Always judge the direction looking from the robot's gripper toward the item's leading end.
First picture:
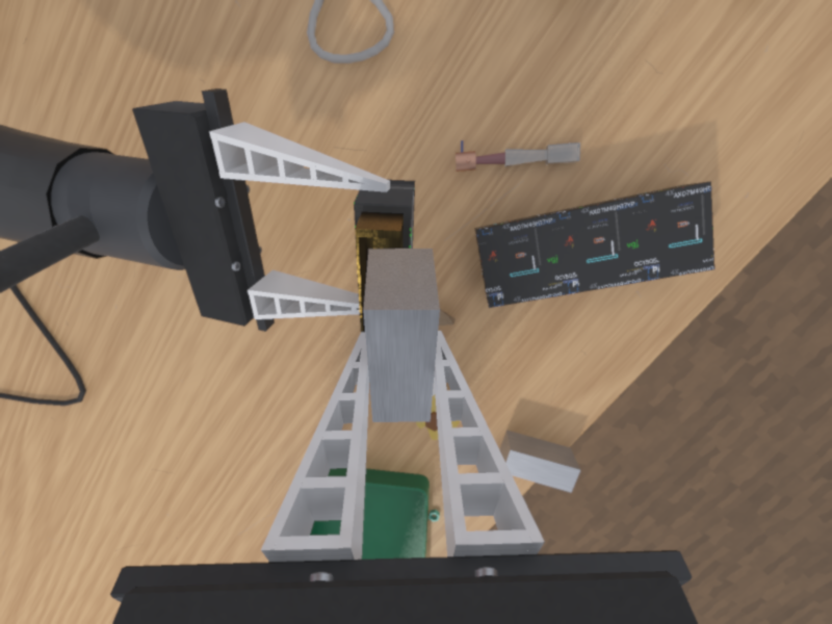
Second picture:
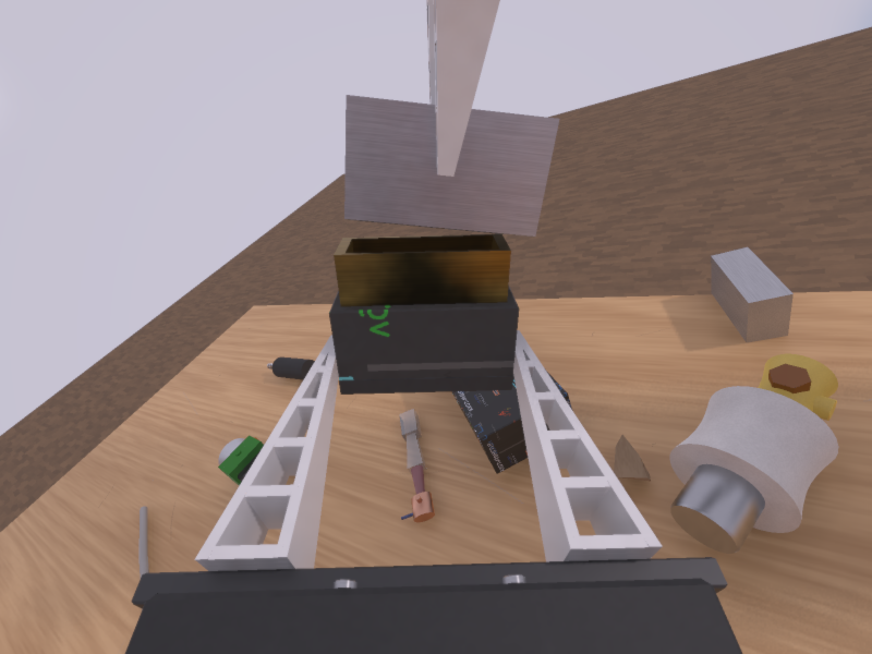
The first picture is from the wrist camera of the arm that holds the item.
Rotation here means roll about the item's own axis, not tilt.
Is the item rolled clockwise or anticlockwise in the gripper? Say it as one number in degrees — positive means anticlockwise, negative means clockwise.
-1
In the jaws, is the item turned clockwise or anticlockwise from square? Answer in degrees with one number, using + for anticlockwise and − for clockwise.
-1
